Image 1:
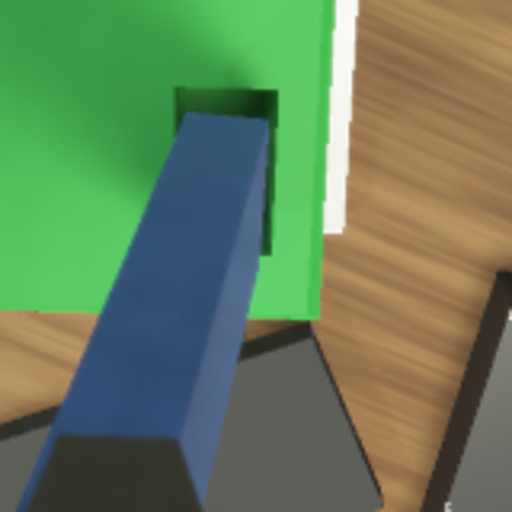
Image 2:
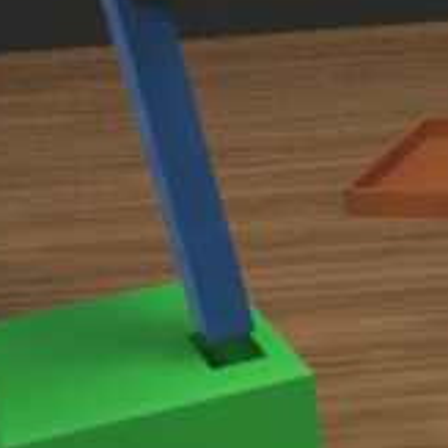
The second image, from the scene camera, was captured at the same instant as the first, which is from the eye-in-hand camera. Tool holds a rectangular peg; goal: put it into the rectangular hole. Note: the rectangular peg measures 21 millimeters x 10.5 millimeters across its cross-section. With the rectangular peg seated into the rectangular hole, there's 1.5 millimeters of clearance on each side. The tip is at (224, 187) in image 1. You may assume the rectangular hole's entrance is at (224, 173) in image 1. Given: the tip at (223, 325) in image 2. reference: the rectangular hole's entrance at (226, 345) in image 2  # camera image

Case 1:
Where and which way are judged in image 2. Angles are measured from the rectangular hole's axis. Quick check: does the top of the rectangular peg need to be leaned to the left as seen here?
No.

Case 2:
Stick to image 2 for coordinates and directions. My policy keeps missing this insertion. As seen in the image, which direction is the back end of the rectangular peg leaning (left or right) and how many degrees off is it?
Left, 7 degrees

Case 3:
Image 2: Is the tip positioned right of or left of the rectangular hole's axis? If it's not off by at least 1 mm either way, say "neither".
neither

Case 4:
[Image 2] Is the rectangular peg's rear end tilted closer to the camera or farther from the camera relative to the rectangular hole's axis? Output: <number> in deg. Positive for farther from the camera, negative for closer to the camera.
-2

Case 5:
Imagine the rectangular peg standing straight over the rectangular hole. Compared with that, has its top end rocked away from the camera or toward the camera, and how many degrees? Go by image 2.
Toward the camera, 2 degrees.

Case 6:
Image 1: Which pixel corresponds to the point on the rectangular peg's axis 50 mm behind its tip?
(157, 397)

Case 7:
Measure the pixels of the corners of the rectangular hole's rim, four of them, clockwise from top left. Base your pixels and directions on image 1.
(174, 86), (279, 89), (272, 255), (172, 252)

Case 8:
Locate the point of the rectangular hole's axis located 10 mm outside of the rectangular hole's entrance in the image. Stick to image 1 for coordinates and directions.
(224, 205)

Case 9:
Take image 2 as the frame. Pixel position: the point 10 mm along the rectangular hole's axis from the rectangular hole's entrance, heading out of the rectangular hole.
(221, 305)

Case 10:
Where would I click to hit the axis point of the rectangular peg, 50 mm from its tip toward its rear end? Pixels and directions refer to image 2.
(168, 123)

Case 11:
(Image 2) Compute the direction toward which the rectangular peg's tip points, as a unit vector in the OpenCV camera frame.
[0.19, 0.92, 0.34]

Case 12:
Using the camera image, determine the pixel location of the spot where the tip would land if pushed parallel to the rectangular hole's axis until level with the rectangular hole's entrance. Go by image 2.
(226, 345)

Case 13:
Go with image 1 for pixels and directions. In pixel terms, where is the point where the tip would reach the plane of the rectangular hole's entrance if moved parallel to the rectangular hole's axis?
(224, 172)
